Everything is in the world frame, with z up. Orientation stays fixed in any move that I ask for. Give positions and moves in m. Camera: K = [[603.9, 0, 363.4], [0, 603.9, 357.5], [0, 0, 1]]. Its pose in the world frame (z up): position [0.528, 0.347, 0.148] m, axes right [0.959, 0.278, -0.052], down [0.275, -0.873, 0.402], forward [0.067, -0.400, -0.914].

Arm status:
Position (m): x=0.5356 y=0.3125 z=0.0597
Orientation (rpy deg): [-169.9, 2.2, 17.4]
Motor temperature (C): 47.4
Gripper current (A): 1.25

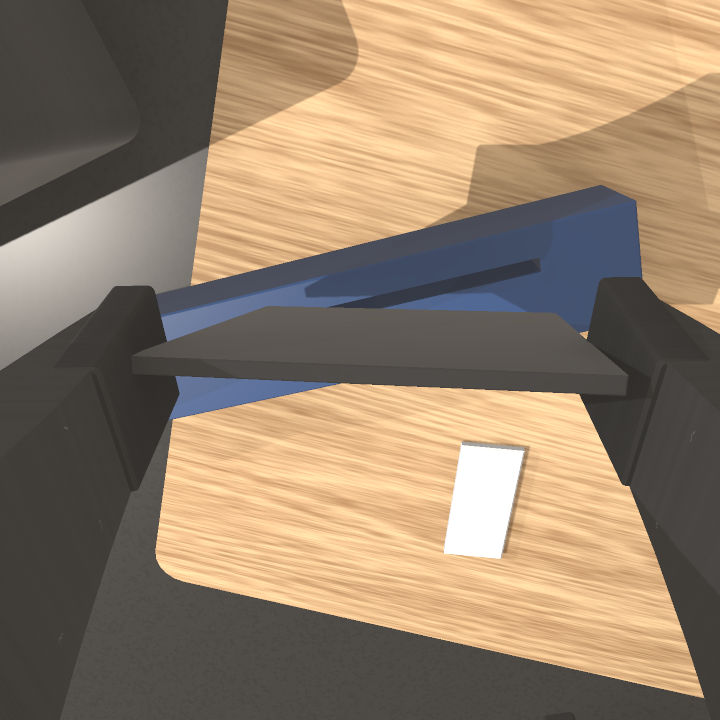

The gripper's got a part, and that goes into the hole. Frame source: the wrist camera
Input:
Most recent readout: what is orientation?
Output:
[-169.9, 2.2, 17.4]
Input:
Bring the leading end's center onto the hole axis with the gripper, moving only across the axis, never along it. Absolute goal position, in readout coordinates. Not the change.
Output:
x=0.5355 y=0.3126 z=0.0597
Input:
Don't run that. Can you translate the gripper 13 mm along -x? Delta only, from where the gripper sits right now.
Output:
x=-0.0130 y=0.0000 z=0.0000
